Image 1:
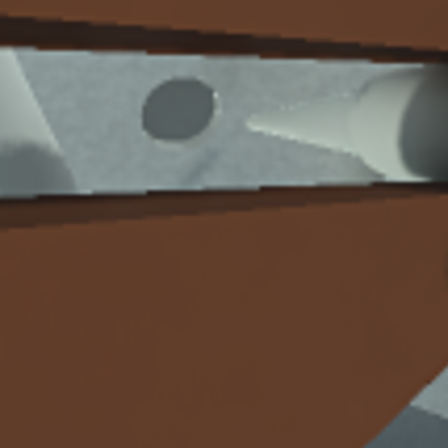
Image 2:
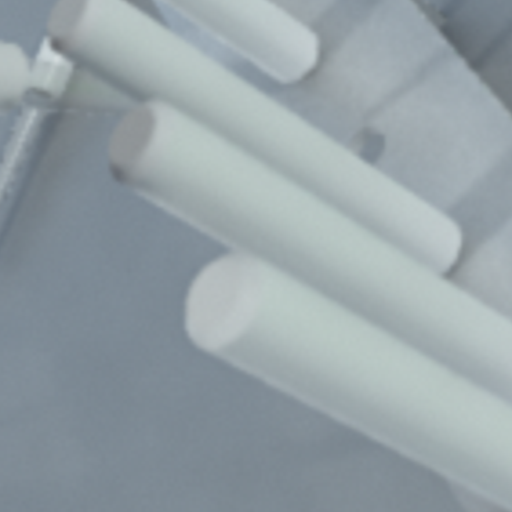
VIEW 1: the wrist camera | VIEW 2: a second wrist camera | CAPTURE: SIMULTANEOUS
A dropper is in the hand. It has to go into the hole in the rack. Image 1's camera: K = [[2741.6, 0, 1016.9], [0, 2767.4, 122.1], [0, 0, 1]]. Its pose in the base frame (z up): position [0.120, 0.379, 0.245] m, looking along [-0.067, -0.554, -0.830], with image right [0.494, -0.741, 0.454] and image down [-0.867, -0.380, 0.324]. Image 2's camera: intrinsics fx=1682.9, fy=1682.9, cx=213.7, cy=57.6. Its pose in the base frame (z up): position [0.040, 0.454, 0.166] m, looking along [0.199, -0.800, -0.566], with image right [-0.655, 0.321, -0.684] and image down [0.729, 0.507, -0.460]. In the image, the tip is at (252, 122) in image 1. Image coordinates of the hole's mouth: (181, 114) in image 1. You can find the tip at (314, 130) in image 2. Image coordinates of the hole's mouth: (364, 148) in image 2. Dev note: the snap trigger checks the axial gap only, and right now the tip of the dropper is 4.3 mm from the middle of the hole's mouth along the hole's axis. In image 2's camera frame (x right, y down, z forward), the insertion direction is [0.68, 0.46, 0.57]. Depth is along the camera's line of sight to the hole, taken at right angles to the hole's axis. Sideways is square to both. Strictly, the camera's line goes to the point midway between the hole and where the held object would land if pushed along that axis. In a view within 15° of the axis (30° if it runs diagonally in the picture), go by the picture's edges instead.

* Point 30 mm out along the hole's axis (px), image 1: (269, 256)
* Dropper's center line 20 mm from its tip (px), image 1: (321, 122)
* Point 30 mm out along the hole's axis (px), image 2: (183, 25)
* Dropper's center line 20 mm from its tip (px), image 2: (172, 107)
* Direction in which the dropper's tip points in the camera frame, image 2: [0.80, 0.15, 0.58]
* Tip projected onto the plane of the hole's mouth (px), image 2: (337, 146)
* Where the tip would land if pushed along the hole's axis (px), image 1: (240, 104)
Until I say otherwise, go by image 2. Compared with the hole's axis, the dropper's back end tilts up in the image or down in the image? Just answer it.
Down
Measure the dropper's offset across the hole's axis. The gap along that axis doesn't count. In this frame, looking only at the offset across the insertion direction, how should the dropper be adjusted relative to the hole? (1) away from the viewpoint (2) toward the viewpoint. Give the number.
2
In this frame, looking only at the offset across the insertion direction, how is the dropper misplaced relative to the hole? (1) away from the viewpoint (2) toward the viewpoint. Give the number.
1
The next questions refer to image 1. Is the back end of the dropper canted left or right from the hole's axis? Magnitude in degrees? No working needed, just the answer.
4 degrees right
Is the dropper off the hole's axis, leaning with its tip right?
No
